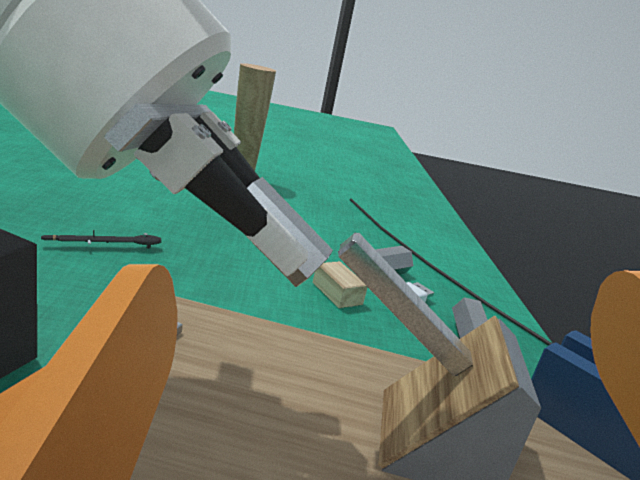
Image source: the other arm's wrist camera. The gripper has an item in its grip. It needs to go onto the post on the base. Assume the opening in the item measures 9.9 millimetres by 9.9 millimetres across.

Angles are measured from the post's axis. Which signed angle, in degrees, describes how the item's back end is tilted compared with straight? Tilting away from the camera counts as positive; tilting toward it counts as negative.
+6°

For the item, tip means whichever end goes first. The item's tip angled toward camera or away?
toward

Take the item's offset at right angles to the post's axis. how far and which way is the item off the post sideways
15 mm left
